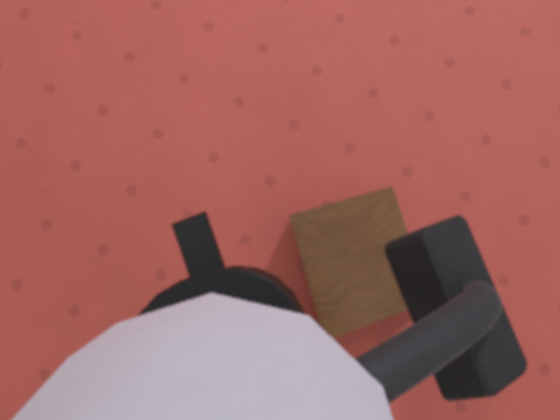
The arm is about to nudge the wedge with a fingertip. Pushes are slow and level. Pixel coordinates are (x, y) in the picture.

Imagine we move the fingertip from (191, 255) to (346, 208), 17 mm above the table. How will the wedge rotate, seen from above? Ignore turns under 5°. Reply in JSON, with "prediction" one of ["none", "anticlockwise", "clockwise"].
{"prediction": "clockwise"}
